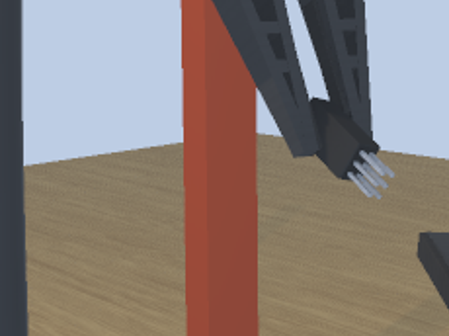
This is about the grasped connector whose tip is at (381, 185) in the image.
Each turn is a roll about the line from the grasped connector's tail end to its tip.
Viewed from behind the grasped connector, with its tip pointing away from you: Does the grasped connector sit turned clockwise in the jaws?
No
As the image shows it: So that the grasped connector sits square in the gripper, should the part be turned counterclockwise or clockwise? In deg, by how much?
16° counterclockwise
